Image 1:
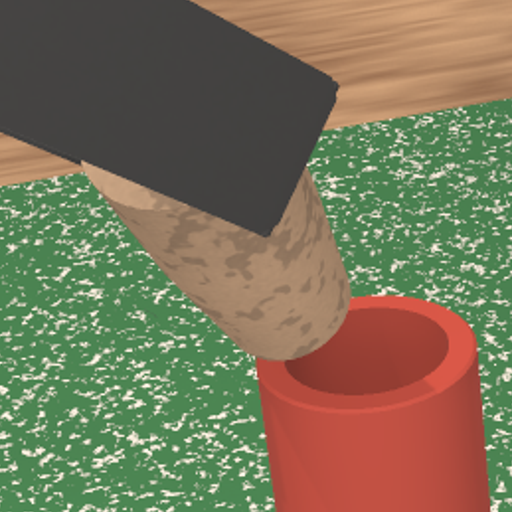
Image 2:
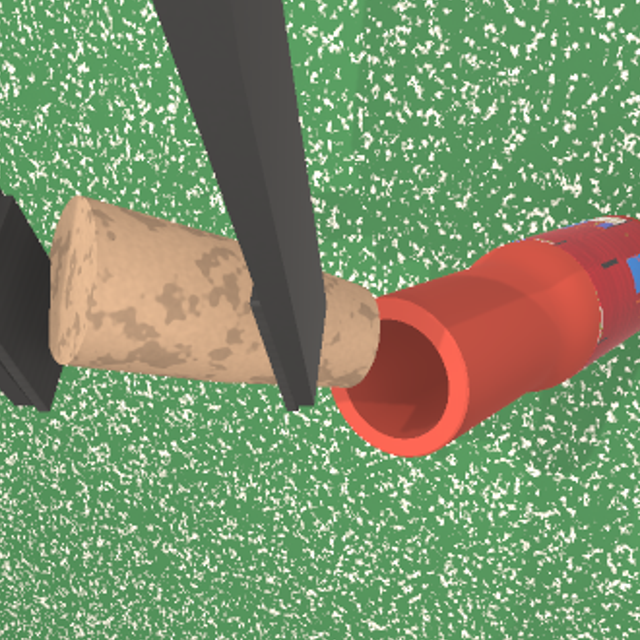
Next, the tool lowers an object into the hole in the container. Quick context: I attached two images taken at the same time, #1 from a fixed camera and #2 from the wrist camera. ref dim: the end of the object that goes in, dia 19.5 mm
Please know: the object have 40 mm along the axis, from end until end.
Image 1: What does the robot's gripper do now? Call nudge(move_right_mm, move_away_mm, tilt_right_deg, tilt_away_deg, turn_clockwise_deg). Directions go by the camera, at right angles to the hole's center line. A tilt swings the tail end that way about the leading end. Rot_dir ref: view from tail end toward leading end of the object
nudge(8.8, 2.9, 13, 30, 0)
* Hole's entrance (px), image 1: [366, 349]
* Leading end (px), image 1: [286, 301]
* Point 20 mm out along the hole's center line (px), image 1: [350, 206]
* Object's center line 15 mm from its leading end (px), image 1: [248, 241]
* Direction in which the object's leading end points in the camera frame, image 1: [0.16, 0.48, 0.87]
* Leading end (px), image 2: [351, 336]
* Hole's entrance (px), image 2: [394, 380]
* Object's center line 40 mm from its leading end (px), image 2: [71, 281]
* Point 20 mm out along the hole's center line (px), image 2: [325, 413]
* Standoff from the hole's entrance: 9.8 mm
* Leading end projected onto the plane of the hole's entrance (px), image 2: [384, 324]
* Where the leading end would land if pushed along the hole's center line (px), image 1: [295, 371]
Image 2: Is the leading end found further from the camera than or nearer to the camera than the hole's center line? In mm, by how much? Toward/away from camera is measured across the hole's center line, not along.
Nearer, 2.6 mm
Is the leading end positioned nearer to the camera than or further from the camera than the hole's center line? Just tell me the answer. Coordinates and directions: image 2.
Nearer
